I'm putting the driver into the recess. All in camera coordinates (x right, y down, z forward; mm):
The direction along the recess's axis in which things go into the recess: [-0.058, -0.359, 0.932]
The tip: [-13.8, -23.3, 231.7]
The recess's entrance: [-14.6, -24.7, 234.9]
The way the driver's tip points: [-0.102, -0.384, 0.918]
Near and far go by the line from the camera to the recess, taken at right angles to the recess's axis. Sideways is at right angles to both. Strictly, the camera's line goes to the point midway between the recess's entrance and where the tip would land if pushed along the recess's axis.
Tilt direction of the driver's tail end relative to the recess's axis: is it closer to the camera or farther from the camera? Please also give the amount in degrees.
2° farther
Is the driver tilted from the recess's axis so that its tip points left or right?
Left
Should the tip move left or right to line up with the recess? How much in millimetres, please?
1 mm left
